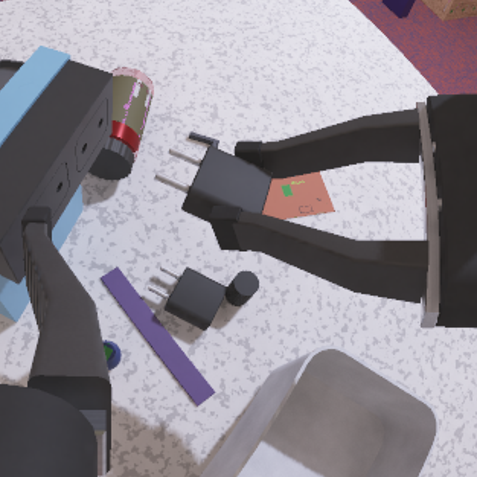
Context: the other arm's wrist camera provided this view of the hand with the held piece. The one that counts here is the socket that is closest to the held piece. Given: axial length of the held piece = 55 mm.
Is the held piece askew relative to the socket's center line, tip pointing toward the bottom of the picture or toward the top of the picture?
up

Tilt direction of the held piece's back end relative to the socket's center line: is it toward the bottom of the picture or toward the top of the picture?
down

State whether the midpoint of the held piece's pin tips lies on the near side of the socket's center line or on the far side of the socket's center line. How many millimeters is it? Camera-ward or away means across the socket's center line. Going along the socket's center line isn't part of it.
Unclear from this view: probably between 8.0 mm to the near side and 4.0 mm to the far side. A closer look or another angle would help.

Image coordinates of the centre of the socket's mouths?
(92, 135)

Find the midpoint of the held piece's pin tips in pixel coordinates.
(162, 162)

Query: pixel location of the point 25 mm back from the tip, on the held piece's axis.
(207, 182)

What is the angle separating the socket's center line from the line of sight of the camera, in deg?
73

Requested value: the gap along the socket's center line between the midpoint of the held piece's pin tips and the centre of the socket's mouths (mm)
39.8

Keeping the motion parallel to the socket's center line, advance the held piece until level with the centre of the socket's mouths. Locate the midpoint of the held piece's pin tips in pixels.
(93, 135)

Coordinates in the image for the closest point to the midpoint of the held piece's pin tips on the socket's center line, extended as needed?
(162, 162)

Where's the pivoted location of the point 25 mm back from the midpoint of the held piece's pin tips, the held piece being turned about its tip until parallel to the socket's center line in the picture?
(208, 180)
